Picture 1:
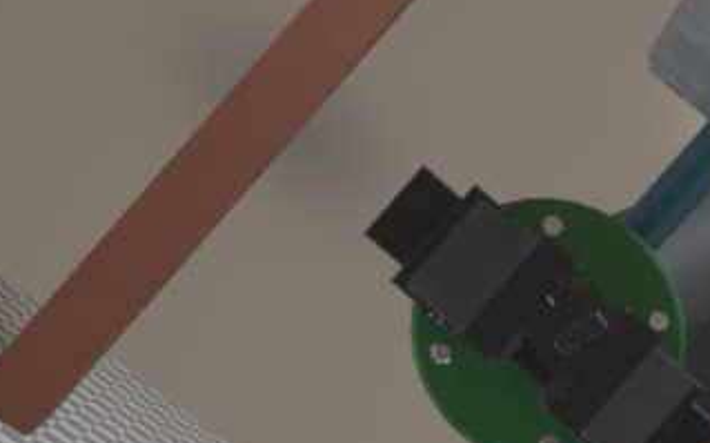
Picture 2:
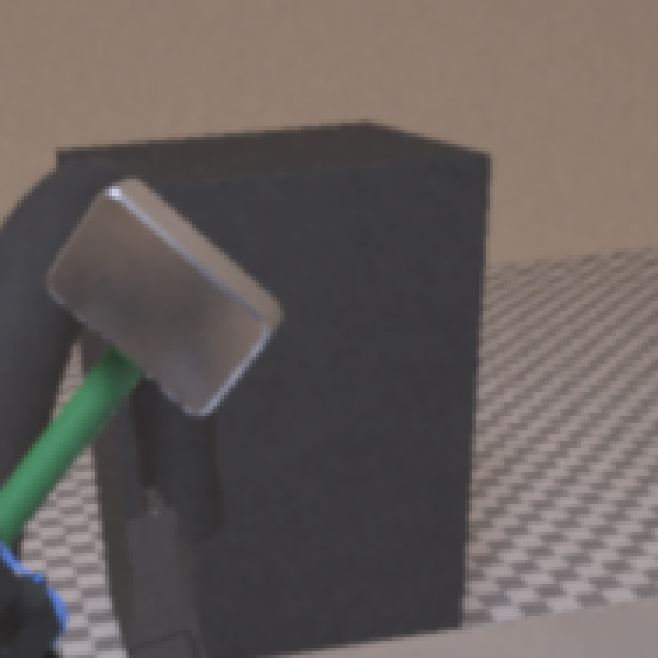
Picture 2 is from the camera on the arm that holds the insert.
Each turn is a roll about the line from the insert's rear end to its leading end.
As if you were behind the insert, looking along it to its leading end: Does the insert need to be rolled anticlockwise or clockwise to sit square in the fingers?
clockwise
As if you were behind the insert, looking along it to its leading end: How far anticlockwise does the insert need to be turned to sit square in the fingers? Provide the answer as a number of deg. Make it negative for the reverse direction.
-16
